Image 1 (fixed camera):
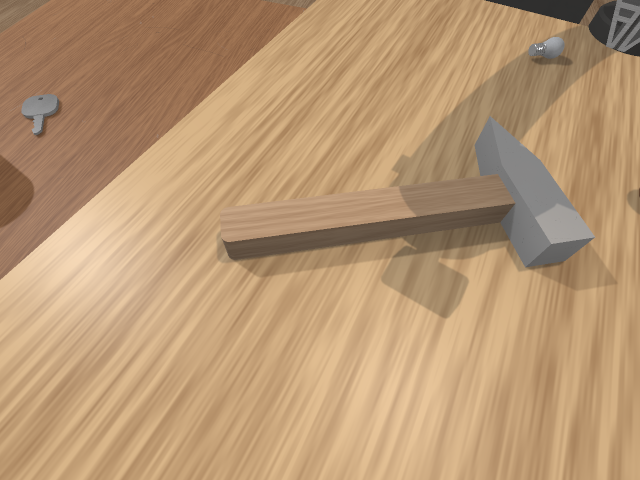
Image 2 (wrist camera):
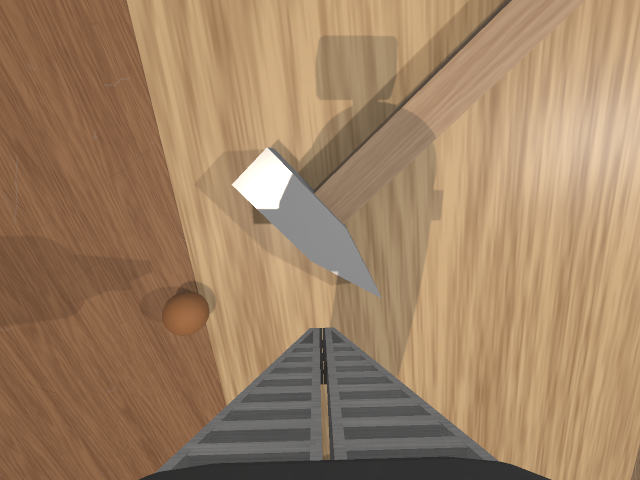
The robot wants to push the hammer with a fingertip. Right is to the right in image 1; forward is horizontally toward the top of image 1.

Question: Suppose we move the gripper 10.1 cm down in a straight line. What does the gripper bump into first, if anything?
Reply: The hammer
